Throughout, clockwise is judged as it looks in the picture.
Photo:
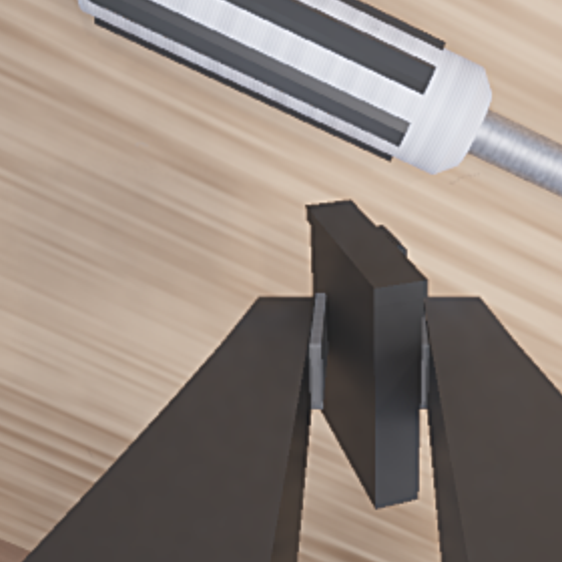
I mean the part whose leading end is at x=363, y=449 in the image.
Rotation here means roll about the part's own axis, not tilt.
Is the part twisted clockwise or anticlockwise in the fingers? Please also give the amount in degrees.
Anticlockwise, 20°

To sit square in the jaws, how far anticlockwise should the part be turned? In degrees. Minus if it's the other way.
-20
